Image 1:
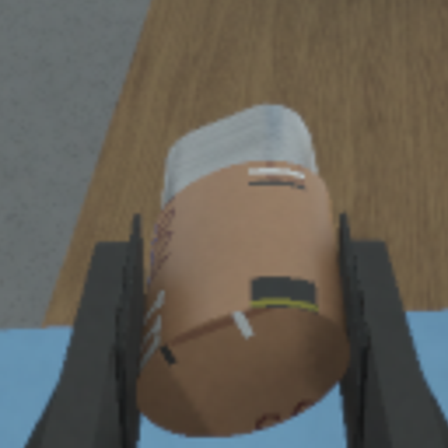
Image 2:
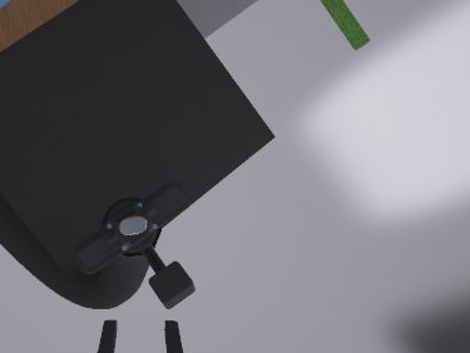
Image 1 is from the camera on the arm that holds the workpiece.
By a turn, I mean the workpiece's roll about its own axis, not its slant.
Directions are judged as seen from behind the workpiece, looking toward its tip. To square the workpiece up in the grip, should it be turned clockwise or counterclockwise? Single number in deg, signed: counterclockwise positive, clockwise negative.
-24
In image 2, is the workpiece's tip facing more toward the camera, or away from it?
Toward
